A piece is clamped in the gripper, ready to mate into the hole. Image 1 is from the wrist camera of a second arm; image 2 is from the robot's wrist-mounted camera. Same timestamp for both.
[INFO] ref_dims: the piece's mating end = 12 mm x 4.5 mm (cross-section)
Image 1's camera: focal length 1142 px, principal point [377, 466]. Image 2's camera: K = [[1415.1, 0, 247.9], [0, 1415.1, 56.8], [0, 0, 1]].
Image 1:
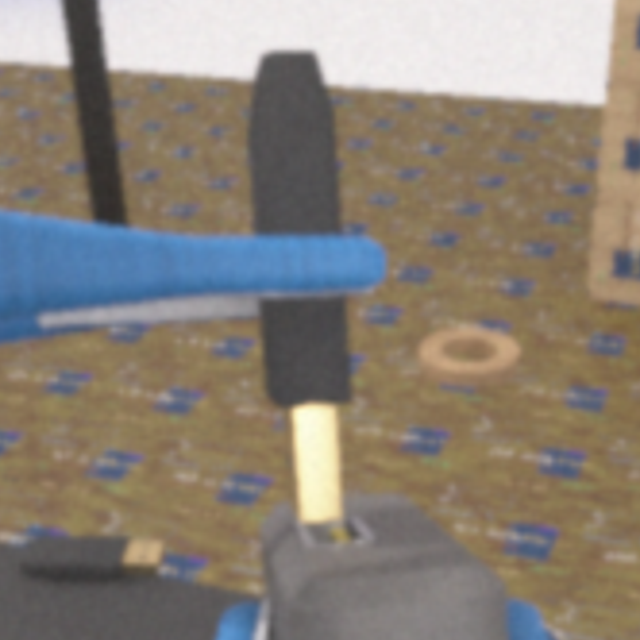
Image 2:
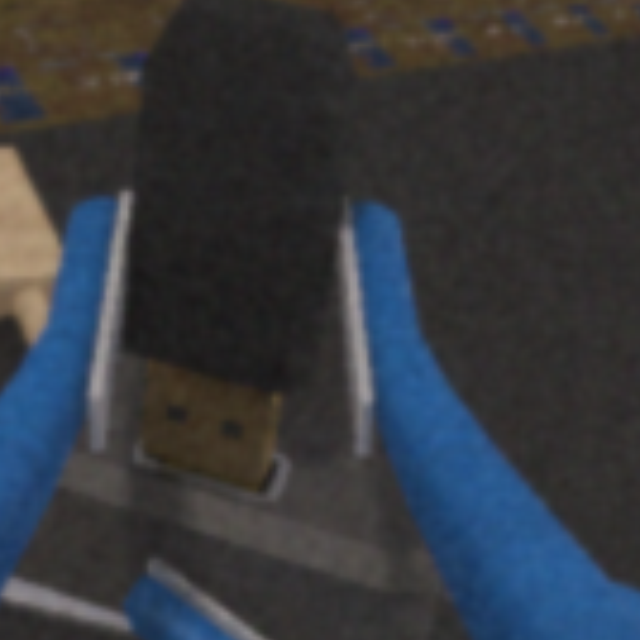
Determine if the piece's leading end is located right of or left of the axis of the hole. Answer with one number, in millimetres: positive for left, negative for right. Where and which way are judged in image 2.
0.6
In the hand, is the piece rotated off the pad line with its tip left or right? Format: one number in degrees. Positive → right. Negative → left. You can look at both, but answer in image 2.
-5
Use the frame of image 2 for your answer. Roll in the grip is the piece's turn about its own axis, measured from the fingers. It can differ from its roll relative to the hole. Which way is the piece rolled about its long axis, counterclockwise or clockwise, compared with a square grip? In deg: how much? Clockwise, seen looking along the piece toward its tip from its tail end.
clockwise, 16 deg
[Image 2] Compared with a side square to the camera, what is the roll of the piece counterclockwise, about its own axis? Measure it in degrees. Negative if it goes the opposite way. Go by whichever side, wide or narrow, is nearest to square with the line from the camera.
-13
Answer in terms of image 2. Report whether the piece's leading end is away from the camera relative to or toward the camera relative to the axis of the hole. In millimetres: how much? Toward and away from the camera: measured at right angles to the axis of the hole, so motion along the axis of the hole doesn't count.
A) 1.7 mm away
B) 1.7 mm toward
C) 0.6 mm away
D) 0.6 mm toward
B
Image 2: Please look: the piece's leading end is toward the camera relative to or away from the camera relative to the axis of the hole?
toward
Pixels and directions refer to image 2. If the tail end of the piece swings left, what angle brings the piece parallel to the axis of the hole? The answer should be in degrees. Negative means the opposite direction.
-1
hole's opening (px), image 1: [333, 530]
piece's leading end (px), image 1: [314, 512]
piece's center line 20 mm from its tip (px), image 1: [302, 324]
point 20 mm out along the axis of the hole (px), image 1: [321, 343]
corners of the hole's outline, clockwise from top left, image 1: [303, 521], [348, 517], [365, 540], [316, 544]
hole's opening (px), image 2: [211, 459]
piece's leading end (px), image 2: [206, 454]
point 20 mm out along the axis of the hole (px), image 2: [235, 289]
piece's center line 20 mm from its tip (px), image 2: [228, 279]
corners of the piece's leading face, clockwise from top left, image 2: [154, 422], [273, 456], [260, 488], [138, 451]
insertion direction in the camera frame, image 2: [-0.12, 0.89, 0.44]
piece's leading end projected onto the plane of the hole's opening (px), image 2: [203, 471]
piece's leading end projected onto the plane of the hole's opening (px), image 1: [316, 531]
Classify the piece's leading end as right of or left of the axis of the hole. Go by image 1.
left
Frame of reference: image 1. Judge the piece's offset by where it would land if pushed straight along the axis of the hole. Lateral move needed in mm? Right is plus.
1.8 mm
